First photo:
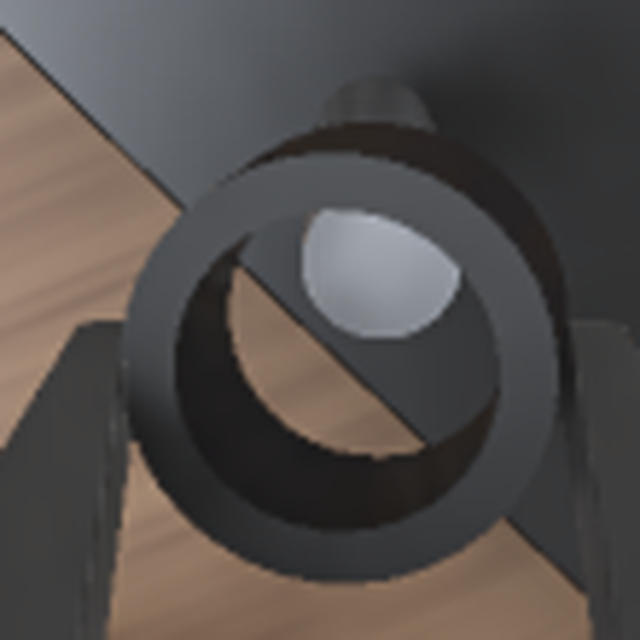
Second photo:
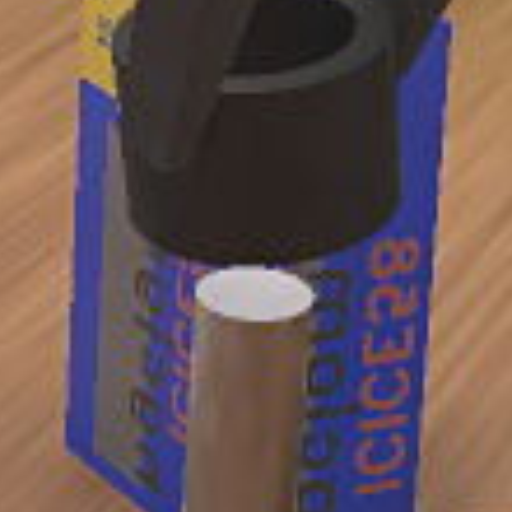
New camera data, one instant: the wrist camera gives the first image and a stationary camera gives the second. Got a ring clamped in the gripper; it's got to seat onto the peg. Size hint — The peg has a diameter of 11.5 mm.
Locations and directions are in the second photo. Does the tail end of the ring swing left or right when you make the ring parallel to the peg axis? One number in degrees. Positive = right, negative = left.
7
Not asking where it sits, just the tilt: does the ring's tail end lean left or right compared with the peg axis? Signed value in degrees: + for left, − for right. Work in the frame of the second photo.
7
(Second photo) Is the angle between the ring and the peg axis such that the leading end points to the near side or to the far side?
Far side
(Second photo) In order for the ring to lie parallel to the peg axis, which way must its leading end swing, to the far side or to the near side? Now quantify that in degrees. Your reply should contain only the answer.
4° to the near side
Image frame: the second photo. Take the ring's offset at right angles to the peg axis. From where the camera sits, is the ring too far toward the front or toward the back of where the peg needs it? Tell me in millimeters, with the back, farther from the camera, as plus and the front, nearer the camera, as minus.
-1 mm
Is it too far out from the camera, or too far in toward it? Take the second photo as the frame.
Too far in toward the camera, 1 mm.
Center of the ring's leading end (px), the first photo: (372, 315)
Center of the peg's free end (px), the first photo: (381, 262)
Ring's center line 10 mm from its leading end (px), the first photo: (353, 345)
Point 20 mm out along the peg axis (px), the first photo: (386, 333)
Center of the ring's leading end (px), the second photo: (265, 200)
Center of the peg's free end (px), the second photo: (254, 293)
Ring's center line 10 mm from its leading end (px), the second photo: (258, 107)
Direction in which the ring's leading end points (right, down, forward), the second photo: [0.03, 0.89, 0.46]
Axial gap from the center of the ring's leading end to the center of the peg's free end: 11 mm
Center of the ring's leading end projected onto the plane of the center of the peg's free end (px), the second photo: (258, 300)
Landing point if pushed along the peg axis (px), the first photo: (371, 278)
